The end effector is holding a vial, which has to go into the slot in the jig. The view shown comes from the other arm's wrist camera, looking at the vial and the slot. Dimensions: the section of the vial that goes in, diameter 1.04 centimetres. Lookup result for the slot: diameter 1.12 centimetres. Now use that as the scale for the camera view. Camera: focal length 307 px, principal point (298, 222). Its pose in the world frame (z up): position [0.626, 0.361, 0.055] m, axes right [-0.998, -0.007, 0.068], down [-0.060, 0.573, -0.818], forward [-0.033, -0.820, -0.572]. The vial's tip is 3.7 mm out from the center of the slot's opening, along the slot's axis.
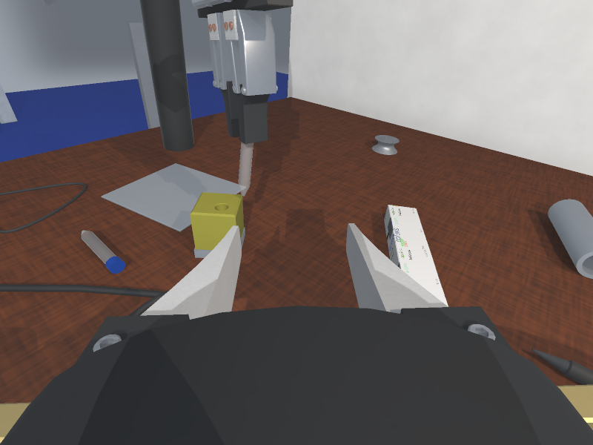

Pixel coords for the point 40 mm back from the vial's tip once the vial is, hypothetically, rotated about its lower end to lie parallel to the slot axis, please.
(241, 153)
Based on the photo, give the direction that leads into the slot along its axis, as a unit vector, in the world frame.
[0.00, 0.00, -1.00]
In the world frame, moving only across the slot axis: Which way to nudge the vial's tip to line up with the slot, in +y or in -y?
+y
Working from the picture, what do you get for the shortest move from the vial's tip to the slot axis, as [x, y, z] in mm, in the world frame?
[16.4, 14.7, 0.0]
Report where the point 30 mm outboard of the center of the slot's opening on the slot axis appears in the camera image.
(218, 175)
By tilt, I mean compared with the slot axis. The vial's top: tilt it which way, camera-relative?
Toward the camera.
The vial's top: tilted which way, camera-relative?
Away from the camera.
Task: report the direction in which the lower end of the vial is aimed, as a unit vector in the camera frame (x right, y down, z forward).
[-0.13, 0.96, 0.26]
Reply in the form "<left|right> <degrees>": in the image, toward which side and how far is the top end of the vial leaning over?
right 7
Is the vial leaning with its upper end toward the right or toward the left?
Its upper end is leaning toward the right.
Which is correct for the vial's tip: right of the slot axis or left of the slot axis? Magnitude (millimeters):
right, 19.2 mm
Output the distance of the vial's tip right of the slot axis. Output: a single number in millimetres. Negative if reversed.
19.2
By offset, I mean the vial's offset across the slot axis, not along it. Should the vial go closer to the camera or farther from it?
Closer
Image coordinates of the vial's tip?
(243, 195)
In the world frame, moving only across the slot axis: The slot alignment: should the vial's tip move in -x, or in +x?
+x
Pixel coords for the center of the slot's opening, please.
(221, 206)
